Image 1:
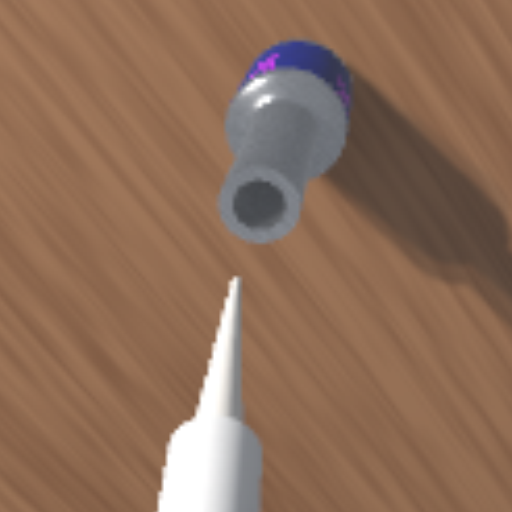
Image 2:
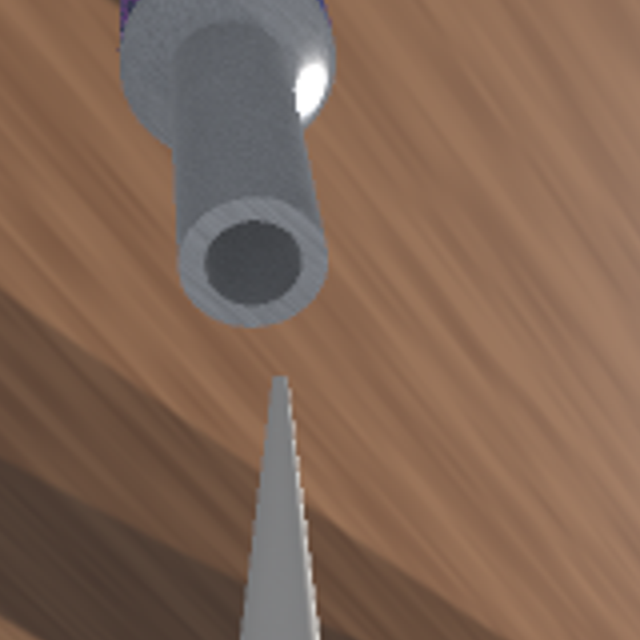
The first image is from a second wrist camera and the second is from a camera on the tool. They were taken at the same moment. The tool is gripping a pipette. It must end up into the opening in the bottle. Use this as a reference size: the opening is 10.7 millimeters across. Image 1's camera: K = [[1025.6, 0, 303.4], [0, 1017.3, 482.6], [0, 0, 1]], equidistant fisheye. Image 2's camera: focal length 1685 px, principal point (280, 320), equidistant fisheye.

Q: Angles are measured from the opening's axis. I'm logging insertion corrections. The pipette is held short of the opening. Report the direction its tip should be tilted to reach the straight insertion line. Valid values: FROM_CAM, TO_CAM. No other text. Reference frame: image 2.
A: TO_CAM
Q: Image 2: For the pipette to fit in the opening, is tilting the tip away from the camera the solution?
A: No
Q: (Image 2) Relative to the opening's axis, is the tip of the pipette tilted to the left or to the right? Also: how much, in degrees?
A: right, 4°
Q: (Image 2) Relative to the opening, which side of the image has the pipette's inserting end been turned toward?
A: Right
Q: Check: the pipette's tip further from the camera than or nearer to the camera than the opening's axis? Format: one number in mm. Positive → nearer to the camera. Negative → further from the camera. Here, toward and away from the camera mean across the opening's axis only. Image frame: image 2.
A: 3
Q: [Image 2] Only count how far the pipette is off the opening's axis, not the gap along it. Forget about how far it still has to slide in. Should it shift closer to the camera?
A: No
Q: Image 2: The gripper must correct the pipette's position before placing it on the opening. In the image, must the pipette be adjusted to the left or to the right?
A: To the left
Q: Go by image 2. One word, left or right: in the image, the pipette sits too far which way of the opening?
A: right
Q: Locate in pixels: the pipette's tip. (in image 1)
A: (236, 280)
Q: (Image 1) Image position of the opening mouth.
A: (259, 205)
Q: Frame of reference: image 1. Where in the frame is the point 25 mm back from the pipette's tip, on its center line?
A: (227, 355)
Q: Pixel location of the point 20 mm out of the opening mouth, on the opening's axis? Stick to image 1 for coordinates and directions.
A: (245, 244)
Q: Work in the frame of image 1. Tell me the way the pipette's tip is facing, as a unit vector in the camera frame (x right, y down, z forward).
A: [0.00, -0.63, 0.78]
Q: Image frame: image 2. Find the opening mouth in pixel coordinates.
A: (253, 263)
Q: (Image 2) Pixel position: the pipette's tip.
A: (280, 381)
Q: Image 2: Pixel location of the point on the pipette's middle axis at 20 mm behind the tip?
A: (280, 507)
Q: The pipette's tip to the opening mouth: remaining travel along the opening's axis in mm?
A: 28 mm
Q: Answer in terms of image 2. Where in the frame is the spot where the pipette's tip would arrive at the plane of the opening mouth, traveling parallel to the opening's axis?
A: (259, 235)
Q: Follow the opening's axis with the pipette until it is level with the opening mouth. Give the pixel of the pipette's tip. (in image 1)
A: (256, 221)
